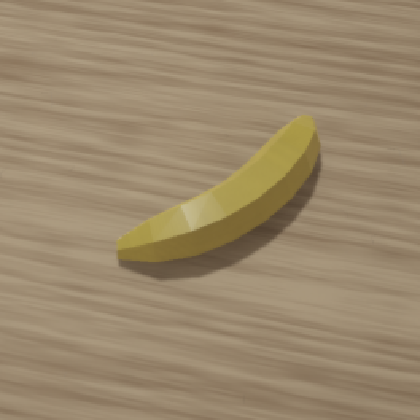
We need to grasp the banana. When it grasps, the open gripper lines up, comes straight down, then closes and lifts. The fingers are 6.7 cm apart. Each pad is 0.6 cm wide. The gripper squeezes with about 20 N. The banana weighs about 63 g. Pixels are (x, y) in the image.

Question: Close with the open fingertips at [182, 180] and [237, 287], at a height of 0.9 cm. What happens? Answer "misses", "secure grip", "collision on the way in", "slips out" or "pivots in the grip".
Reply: secure grip
